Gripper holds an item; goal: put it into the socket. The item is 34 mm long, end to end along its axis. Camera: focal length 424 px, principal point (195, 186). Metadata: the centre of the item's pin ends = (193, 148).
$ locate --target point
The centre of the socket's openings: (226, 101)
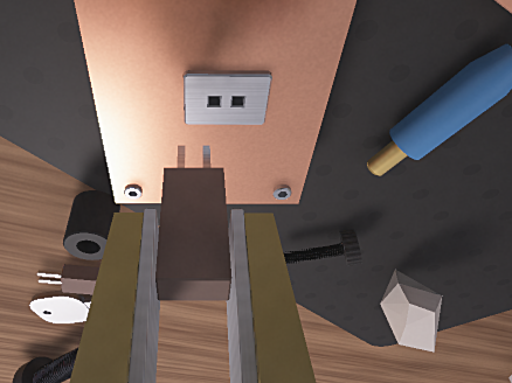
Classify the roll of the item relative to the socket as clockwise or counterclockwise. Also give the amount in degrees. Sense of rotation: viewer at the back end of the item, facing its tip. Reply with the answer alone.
0°

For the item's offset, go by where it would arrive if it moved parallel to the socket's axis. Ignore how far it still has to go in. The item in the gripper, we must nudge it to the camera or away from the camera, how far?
To the camera, 4 mm.

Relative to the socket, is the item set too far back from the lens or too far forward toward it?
Too far back from the lens, 4 mm.

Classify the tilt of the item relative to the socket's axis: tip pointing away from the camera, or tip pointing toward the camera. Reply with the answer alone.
away

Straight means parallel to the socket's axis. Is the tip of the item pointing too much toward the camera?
No
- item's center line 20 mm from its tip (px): (193, 221)
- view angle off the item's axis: 39°
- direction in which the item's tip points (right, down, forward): [0.00, -0.70, 0.71]

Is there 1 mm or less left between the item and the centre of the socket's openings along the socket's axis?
no
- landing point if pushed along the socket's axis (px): (194, 118)
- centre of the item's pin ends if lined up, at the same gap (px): (228, 131)
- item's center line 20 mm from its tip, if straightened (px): (193, 225)
